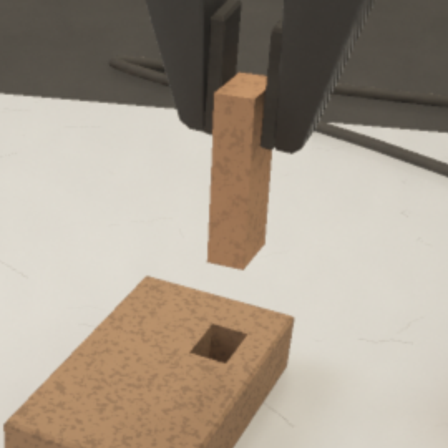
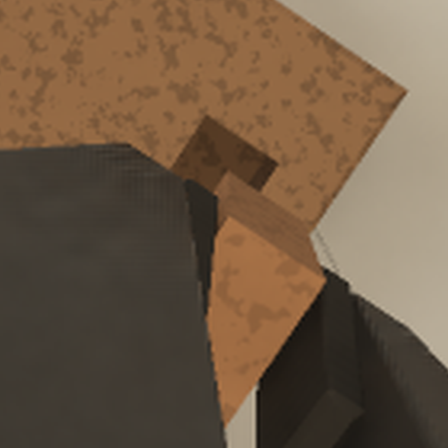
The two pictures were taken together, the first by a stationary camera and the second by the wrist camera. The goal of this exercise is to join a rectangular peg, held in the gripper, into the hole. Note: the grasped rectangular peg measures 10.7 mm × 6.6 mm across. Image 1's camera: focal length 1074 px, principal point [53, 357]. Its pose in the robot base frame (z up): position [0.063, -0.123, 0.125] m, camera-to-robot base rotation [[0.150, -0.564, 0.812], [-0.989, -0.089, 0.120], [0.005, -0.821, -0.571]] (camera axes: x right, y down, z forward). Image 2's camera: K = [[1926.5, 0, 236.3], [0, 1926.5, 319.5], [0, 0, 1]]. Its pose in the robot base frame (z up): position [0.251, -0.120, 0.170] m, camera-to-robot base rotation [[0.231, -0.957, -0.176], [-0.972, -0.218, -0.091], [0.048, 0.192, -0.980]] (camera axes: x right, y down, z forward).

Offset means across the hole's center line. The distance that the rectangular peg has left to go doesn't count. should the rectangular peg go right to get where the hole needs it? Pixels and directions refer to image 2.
no
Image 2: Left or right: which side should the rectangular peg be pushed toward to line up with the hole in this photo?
left
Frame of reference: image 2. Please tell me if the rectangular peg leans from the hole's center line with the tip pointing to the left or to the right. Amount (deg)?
right, 2 degrees
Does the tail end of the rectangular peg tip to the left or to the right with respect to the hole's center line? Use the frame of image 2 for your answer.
left
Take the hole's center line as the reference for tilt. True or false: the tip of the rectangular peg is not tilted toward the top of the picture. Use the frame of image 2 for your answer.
True
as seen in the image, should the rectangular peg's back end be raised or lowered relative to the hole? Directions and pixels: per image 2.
it should be lowered.
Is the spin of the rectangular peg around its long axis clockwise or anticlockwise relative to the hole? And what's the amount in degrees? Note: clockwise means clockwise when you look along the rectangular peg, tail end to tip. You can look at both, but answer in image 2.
0 degrees
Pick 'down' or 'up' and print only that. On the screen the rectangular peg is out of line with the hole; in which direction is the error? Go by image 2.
down
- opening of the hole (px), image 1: [219, 343]
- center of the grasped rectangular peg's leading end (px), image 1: [236, 253]
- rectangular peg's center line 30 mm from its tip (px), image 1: [246, 85]
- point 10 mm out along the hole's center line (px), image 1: [224, 297]
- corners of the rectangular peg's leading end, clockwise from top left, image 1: [229, 237], [265, 244], [243, 270], [206, 262]
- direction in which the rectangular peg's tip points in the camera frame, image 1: [0.04, 0.84, 0.55]
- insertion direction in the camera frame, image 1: [0.00, 0.82, 0.57]
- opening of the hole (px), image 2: [205, 195]
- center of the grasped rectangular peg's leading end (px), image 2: [224, 257]
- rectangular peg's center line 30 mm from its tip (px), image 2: [225, 325]
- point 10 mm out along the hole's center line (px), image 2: [209, 212]
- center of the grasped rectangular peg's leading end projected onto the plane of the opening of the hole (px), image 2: [214, 218]
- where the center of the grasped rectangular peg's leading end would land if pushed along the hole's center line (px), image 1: [225, 348]
